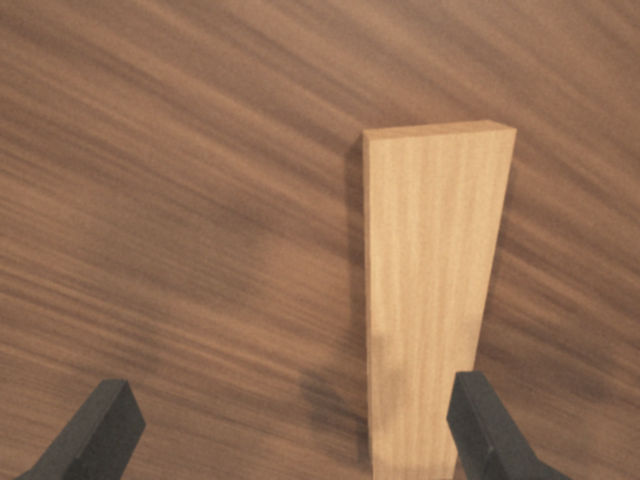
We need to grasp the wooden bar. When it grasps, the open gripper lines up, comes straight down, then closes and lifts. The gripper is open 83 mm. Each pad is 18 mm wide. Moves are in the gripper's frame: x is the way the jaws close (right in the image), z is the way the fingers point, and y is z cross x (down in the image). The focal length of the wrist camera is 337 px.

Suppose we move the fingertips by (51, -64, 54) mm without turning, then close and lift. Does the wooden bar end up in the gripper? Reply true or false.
true

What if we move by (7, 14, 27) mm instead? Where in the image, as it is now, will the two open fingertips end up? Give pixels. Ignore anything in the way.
(204, 360) and (437, 354)
